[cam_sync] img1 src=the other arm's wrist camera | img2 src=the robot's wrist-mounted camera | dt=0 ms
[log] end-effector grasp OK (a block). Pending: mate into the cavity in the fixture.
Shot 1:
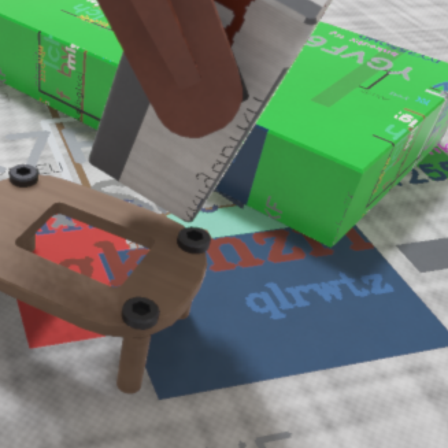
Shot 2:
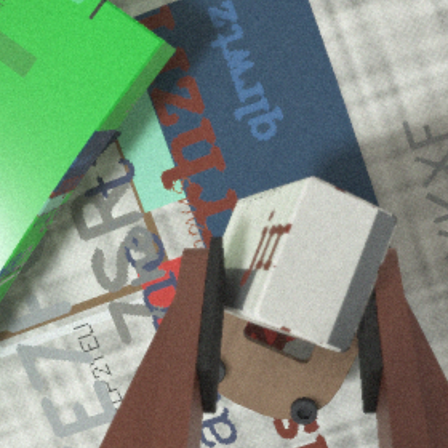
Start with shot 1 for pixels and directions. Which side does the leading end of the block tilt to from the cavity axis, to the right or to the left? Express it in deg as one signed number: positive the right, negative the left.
-11
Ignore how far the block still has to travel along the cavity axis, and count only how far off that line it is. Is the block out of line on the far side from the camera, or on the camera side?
On the far side from the camera, 9.7 mm.
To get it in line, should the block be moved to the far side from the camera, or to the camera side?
To the camera side, 9.7 mm.
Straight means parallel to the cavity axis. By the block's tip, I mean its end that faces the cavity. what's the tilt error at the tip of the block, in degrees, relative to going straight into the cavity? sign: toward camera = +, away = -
-16°
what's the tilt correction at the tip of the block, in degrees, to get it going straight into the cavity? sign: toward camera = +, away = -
+16°
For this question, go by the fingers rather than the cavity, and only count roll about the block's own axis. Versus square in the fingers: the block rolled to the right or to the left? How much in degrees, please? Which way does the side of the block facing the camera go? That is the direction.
22° left
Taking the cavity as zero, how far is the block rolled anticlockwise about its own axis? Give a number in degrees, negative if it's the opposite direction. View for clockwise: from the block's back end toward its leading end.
1
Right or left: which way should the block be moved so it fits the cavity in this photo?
left
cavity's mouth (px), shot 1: (85, 241)
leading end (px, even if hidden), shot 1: (156, 167)
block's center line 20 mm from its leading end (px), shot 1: (193, 90)
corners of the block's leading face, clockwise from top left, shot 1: (126, 116), (221, 172), (188, 224), (88, 162)
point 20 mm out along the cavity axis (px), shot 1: (91, 153)
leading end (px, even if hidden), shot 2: (253, 263)
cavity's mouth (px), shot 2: (296, 306)
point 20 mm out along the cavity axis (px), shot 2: (300, 331)
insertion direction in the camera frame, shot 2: [-0.03, -0.24, 0.97]
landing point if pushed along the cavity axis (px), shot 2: (255, 252)
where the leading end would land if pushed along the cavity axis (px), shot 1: (148, 218)
